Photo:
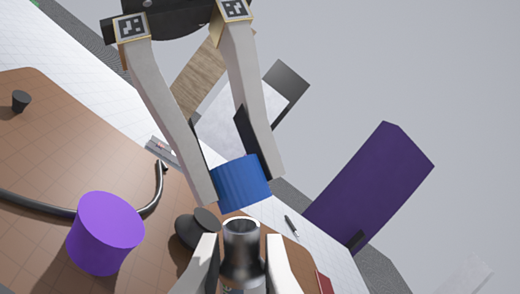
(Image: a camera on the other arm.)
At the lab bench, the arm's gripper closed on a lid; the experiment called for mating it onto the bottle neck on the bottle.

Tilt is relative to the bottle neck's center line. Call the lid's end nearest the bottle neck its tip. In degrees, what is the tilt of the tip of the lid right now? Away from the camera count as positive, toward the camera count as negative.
-21°
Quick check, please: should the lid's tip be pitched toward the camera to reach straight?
No
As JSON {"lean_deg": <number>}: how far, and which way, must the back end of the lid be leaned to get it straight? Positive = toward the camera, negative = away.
{"lean_deg": 21}
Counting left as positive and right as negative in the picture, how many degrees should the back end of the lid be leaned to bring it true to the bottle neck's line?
-20°
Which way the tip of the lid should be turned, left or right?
It should be turned to the left.
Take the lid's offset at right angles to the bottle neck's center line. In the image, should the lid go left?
Yes
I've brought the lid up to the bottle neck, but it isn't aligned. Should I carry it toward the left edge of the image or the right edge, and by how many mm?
The left edge, 2.9 mm
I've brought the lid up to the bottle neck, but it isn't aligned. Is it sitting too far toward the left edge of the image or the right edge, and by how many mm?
The right edge, 2.9 mm
